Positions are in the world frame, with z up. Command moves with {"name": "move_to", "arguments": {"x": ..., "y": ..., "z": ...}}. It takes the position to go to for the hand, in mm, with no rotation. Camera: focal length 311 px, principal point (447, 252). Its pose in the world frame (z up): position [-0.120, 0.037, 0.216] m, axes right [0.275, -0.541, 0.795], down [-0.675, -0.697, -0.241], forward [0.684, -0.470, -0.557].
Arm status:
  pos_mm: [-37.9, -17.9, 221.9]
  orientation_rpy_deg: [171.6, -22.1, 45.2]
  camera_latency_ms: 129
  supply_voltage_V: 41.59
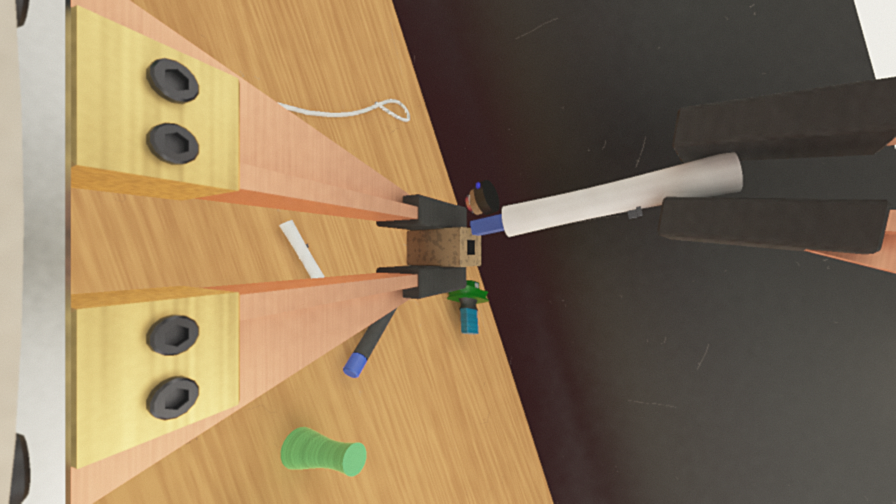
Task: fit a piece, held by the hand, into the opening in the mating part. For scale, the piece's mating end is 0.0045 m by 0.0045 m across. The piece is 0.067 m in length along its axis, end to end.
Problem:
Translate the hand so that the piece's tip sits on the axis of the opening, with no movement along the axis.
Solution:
{"name": "move_to", "arguments": {"x": -42.5, "y": -21.9, "z": 220.4}}
